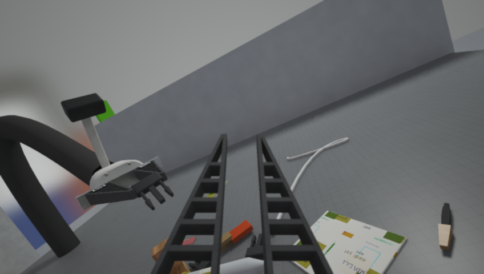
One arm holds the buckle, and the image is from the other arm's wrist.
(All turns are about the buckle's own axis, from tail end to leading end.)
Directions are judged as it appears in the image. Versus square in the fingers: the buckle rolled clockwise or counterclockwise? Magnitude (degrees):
6 deg counterclockwise
